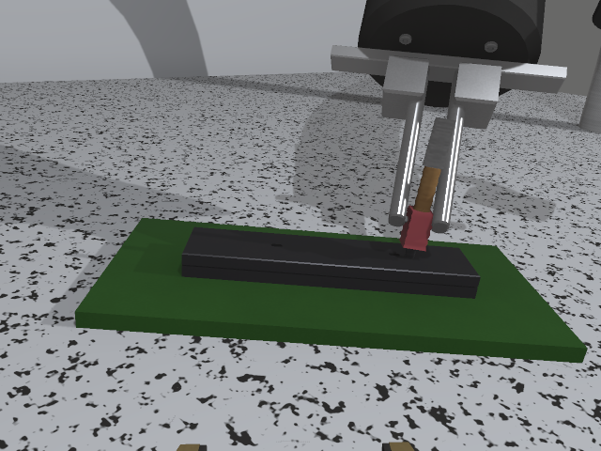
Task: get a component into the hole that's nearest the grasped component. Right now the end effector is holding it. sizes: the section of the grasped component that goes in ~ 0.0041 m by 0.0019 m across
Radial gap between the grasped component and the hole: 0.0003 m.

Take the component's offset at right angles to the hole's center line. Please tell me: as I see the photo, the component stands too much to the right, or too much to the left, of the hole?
Too much to the right
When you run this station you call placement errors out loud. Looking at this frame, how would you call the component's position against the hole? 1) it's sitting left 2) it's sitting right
2
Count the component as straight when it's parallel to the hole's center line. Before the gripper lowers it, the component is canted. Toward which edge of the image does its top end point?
Right
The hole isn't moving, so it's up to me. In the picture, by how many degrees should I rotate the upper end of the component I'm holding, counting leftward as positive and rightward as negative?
4°
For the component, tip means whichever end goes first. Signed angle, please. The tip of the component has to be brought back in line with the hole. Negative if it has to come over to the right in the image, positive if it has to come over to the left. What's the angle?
-4°
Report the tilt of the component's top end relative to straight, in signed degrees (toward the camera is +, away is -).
-3°
